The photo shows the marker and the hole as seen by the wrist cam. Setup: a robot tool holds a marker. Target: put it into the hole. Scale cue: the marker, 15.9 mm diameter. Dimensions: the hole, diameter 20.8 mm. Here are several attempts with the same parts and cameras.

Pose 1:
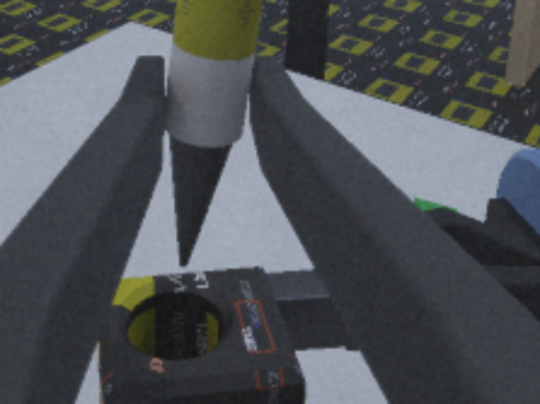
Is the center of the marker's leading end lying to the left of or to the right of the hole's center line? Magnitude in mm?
Right, 2 mm
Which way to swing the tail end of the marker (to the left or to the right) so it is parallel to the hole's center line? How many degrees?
Left, 6.7 degrees
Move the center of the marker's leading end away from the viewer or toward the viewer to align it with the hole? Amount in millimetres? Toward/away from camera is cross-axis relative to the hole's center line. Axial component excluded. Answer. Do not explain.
Away, 2 mm
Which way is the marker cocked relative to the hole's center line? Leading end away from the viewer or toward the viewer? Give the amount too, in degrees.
Away, 0.2 degrees

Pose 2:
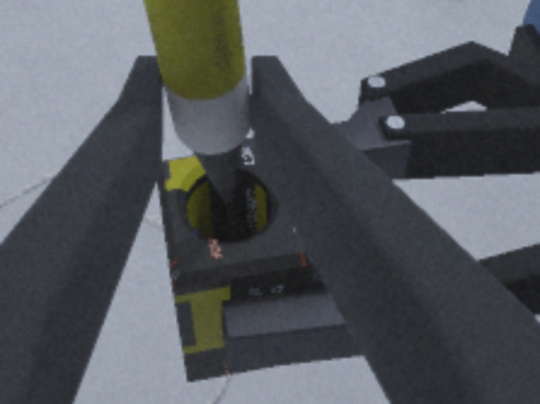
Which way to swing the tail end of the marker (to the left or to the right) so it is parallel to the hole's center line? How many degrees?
Right, 2.9 degrees
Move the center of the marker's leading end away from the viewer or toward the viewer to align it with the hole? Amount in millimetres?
Away, 6 mm
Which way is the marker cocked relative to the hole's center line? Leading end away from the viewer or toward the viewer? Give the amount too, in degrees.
Away, 6.0 degrees

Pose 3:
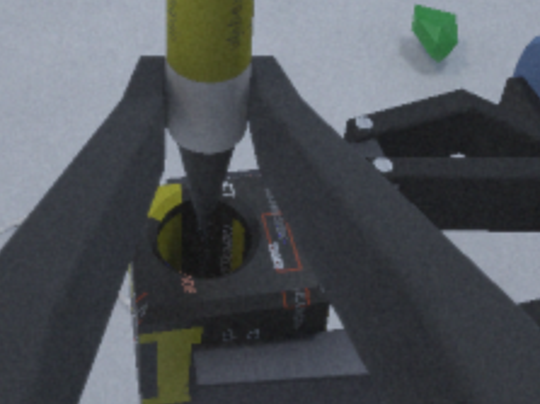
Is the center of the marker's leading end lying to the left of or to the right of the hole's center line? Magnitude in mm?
0 mm
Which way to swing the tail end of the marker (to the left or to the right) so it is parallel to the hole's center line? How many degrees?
0.0 degrees
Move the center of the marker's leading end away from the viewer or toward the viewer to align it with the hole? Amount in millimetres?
0 mm
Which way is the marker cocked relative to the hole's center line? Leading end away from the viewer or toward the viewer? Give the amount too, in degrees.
0.0 degrees

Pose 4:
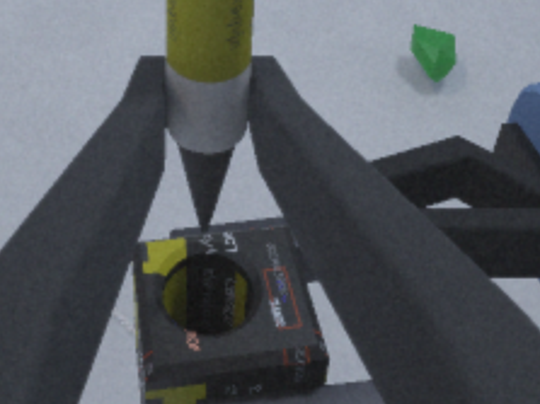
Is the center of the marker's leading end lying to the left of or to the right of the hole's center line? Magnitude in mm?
Left, 1 mm
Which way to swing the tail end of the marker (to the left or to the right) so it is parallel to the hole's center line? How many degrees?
0.0 degrees
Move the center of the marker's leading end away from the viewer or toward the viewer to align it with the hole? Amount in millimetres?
Toward, 2 mm
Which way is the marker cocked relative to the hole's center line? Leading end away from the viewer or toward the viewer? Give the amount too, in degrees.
0.0 degrees

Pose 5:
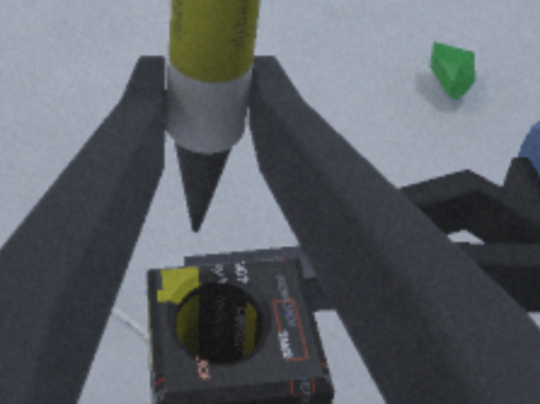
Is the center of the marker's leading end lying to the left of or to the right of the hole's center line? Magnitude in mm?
Left, 6 mm
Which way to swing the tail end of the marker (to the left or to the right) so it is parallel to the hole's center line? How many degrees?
Left, 2.7 degrees
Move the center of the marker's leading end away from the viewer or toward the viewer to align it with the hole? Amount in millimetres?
Toward, 1 mm
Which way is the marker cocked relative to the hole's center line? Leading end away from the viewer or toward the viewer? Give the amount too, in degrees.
Toward, 0.2 degrees

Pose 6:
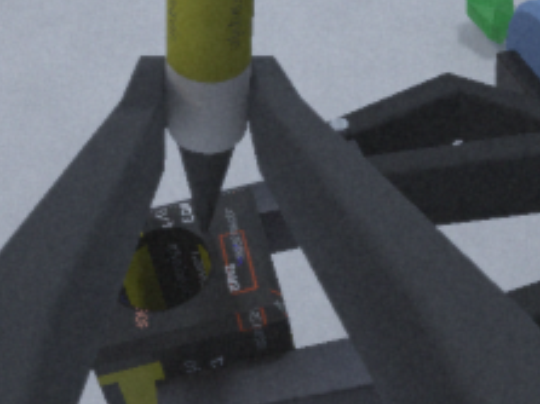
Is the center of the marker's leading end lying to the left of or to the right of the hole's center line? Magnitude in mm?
Right, 11 mm
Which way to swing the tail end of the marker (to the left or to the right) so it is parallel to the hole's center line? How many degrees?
Left, 10.8 degrees
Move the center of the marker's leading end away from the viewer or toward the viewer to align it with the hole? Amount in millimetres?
Toward, 4 mm
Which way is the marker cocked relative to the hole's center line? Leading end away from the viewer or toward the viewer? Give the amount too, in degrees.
Away, 4.7 degrees

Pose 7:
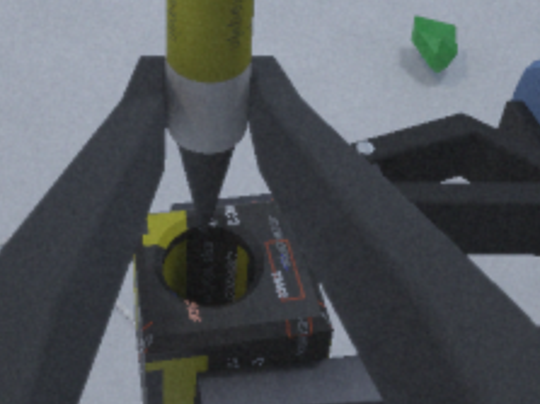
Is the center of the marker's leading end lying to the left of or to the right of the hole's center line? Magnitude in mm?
Left, 1 mm
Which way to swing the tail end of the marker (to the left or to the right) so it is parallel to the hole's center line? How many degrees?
Right, 0.1 degrees
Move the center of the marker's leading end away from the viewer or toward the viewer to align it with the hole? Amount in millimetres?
Toward, 1 mm
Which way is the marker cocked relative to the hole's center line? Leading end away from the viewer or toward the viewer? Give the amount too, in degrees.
Away, 0.1 degrees
